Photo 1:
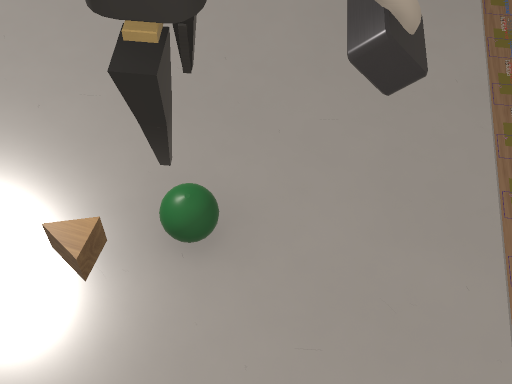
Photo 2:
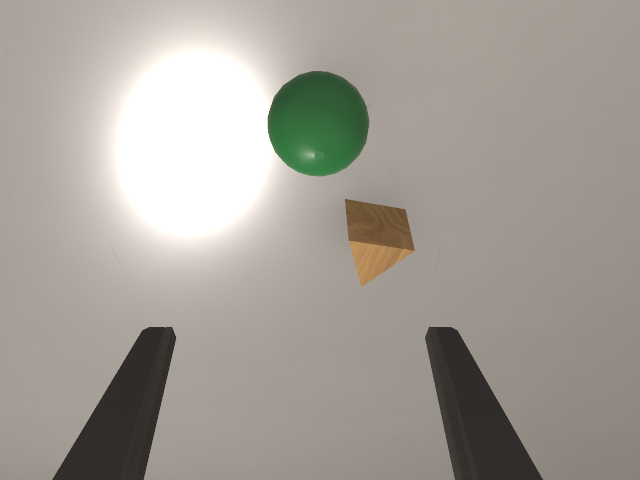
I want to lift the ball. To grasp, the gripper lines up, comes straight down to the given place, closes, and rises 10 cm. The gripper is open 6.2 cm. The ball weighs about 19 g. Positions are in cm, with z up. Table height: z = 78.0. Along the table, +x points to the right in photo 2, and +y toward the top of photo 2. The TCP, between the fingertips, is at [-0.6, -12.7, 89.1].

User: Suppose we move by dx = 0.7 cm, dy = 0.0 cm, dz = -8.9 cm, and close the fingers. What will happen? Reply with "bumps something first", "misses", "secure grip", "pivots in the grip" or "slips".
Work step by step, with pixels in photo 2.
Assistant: Open fingertips: [240, 128] and [401, 131]
Their height above the table: 2.2 cm
Way in: clear.
The fingers overlap it by 1.7 cm from their tips.
Width at the pads: 3.8 cm
Once gripped, the pads press on it about 10° from head-on.
Weight: about 19 g
Center of mass: [318, 125], 0.1 cm horizontally from the middle of where it's gripped
The pads can hold that.
Answer: secure grip

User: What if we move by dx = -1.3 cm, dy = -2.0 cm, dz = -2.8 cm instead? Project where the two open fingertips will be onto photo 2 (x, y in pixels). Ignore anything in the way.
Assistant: [166, 288] and [359, 289]
